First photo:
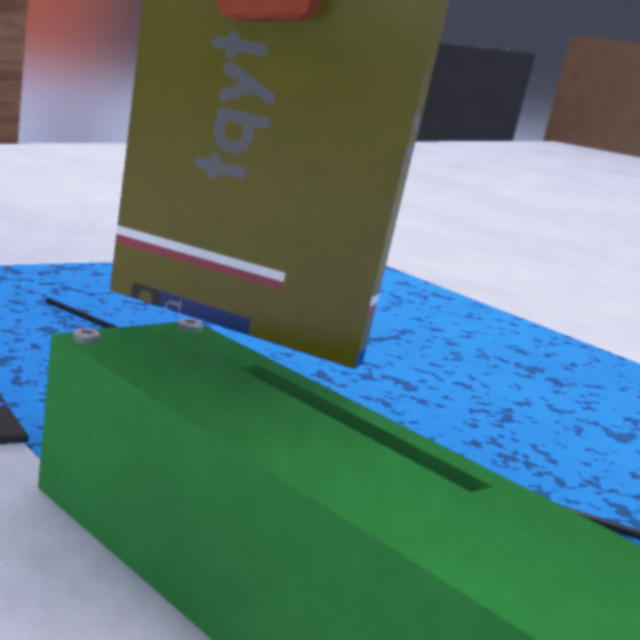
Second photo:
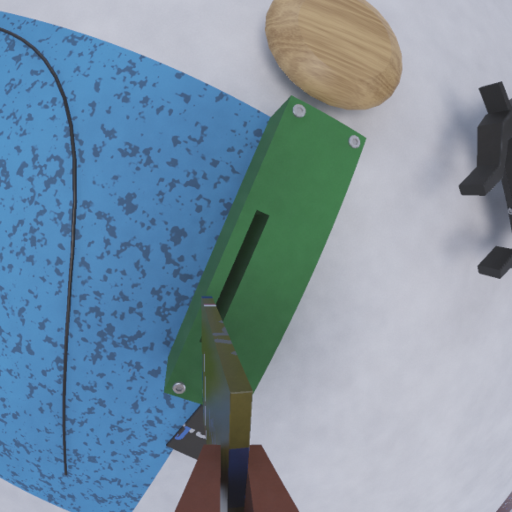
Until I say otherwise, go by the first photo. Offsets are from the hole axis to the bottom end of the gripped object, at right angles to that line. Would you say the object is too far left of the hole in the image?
Yes
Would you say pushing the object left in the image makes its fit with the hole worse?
Yes
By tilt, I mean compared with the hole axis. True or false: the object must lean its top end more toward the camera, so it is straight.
False
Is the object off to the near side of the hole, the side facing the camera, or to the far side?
far
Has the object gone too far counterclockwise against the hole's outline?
Yes
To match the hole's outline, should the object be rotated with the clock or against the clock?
with
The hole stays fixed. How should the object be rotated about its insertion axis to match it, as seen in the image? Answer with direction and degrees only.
clockwise 23 degrees
